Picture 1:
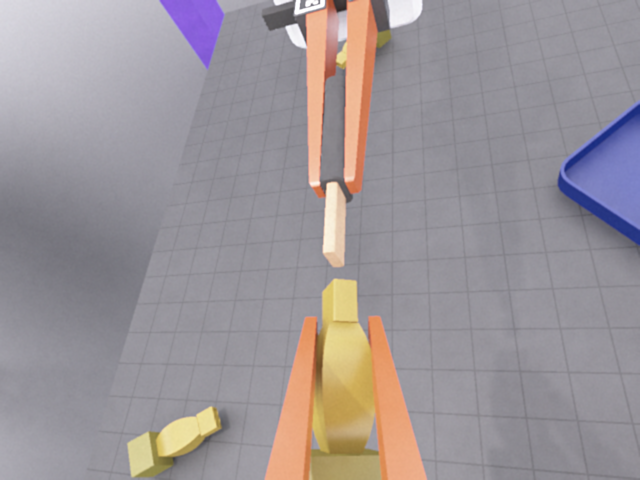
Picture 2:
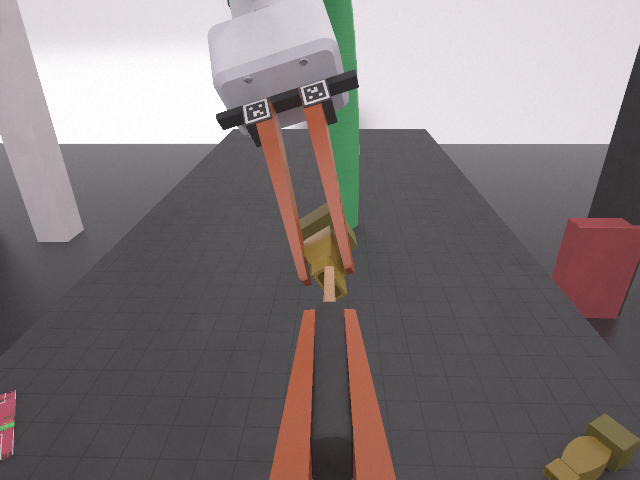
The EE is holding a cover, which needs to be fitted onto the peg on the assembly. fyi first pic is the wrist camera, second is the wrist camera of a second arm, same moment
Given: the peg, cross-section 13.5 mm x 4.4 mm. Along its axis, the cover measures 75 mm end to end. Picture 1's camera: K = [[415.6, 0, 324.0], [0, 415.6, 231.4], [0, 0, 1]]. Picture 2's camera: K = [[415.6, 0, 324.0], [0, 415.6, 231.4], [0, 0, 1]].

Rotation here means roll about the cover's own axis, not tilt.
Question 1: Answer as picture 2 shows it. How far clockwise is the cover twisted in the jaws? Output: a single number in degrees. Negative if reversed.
-16
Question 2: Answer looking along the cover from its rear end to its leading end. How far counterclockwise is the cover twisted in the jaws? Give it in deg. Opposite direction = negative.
-16
